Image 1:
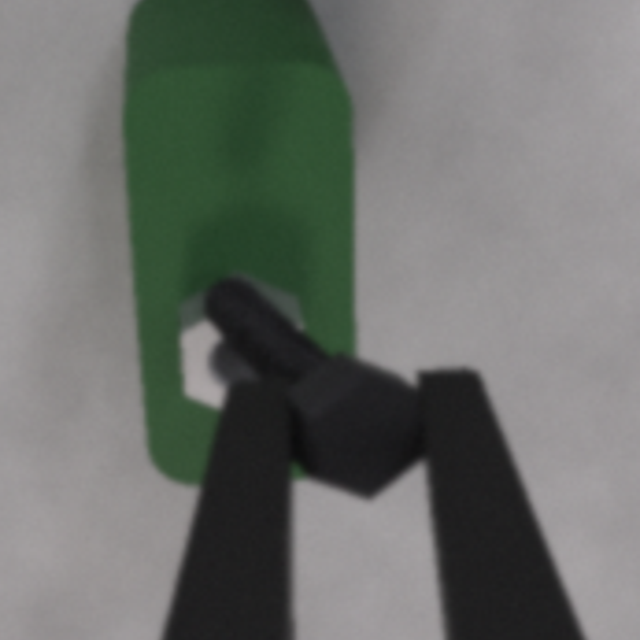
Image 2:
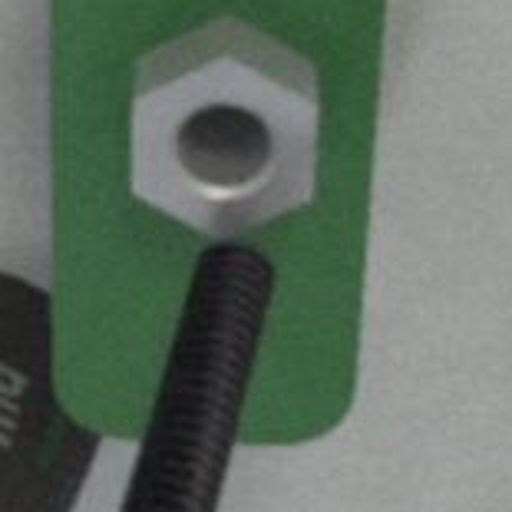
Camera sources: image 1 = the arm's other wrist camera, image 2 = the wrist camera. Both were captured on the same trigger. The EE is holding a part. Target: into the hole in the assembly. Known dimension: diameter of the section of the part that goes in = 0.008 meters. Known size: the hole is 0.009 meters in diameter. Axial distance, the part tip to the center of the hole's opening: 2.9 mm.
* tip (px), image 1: (230, 303)
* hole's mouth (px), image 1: (244, 361)
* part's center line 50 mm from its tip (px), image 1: (345, 416)
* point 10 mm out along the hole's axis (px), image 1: (249, 397)
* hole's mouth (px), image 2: (223, 150)
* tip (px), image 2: (237, 266)
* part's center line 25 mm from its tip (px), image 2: (179, 470)
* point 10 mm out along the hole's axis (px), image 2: (222, 204)
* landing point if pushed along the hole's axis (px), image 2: (237, 250)
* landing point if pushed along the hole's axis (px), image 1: (228, 294)

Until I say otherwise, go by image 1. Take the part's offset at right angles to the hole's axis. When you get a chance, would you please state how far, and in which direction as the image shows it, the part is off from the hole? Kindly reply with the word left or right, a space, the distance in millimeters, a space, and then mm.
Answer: left 0.8 mm

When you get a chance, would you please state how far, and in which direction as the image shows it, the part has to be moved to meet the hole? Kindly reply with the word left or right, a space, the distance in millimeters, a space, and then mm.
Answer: right 0.8 mm

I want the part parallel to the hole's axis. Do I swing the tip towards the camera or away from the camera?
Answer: towards

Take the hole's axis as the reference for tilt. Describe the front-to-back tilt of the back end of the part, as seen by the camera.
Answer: Leaning toward the camera

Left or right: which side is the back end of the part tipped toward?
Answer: Right

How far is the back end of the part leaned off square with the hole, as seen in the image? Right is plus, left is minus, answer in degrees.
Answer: 12°

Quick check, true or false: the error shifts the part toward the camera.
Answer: True

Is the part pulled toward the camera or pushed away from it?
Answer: pulled
